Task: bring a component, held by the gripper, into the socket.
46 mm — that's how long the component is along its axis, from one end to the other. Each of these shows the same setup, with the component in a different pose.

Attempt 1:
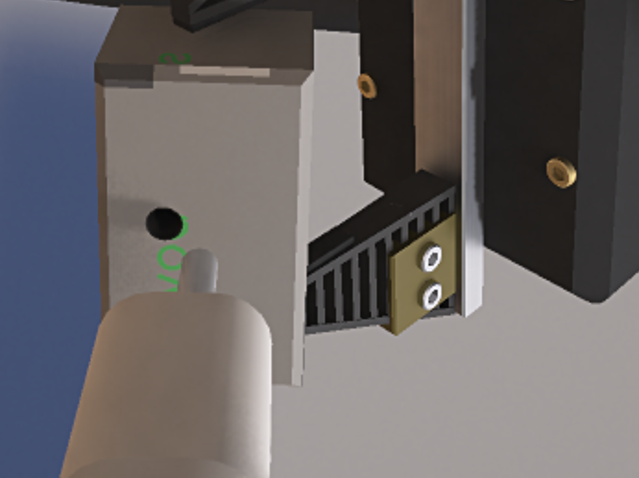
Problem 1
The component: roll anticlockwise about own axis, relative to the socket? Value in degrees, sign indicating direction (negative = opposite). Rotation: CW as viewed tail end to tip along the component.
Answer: 0

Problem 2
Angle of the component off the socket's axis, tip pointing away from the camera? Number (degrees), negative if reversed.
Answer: 1

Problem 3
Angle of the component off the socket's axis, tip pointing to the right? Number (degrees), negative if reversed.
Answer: -1

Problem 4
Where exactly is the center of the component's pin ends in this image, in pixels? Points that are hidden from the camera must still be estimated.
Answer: (200, 330)

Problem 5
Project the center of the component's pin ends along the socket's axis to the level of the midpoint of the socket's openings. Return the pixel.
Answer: (207, 284)

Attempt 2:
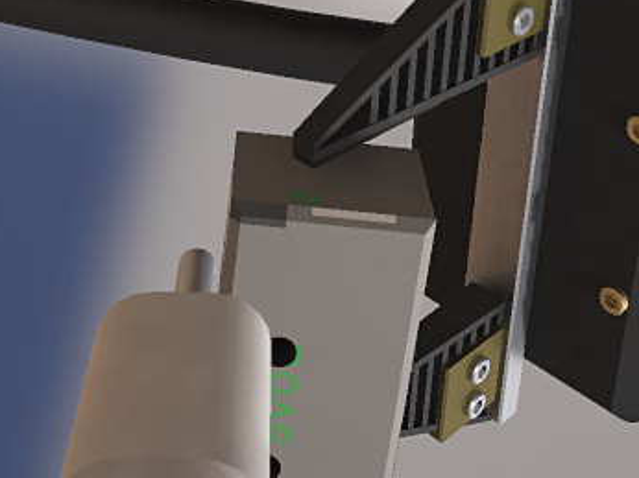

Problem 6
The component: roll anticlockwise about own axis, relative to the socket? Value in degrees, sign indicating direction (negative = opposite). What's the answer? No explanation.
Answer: 6

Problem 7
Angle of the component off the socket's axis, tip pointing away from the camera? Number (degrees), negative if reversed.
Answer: 0

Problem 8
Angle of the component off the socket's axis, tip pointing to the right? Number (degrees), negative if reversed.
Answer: 0

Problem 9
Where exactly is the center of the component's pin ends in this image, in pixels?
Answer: (197, 330)

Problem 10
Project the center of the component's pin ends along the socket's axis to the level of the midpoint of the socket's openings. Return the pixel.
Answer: (203, 275)
